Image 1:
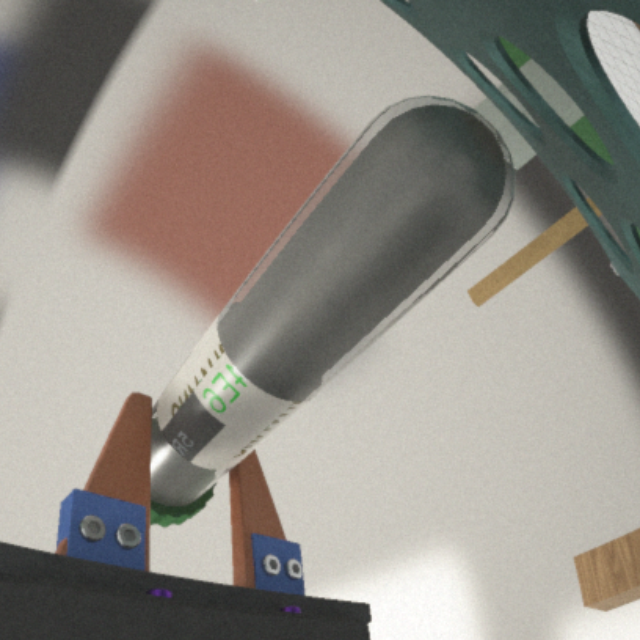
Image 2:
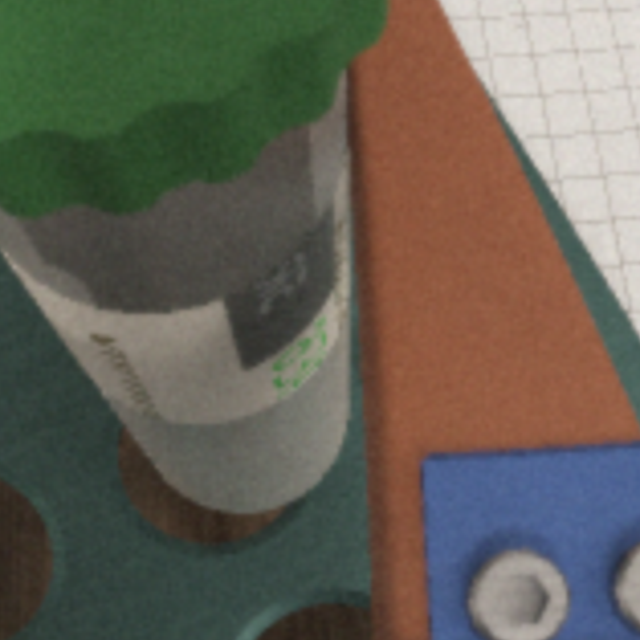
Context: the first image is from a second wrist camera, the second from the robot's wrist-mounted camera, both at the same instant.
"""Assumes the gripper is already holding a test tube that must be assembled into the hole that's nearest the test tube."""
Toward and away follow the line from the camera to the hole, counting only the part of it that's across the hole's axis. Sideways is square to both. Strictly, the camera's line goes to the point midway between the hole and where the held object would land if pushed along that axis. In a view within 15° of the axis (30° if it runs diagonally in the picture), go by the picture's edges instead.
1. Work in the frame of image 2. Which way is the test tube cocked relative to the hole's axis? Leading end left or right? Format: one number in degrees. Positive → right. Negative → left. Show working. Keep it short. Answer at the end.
Leading end at [250, 432]
50 mm back along its center line: [214, 321]
If it were straight, that would be at [258, 320]
The difference has a component of 43.4 px left
At about 10.16 px/mm, that's 43.4 / 10.16 = 4.3 mm
Its back end leans asin(4.3 / 50) = 5° that way, so its leading end points right
Final answer: 5

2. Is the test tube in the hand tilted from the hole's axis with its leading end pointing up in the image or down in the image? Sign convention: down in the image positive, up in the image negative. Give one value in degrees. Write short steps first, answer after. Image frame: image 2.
Leading end at [250, 432]
50 mm back along its center line: [214, 321]
If it were straight, that would be at [258, 320]
The difference has a component of 1.0 px up in the image
At about 9.61 px/mm, that's 1.0 / 9.61 = 0.1 mm
Its back end leans asin(0.1 / 50) = 0° that way
Final answer: 0

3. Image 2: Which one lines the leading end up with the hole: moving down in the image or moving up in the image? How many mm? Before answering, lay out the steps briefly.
Leading end at [250, 432], hole at [210, 450]
Gap along the axis ≈ 10.7 mm
Pushed straight in, it lands at [249, 449]
Its miss has a component of 0.6 px up in the image
Scale that way ≈ 6.73 px/mm
Offset = 0.6 / 6.73 = 0.1 mm
Final answer: 0.1 mm down

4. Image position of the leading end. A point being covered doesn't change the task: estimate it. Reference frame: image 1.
[486, 120]

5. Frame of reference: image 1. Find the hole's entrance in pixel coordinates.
[550, 105]

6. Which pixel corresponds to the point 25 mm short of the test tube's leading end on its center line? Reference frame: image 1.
[389, 223]

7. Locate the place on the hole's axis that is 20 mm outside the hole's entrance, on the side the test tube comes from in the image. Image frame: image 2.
[208, 418]

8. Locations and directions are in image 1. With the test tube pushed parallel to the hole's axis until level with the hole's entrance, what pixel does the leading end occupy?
[532, 80]

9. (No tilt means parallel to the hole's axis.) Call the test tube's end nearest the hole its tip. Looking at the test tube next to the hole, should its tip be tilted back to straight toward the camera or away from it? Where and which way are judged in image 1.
Its tip should be tilted back away from the camera.

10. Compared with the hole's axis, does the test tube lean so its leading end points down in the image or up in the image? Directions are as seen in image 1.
up

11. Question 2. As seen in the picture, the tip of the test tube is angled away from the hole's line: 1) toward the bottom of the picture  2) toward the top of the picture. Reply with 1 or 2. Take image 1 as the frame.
2
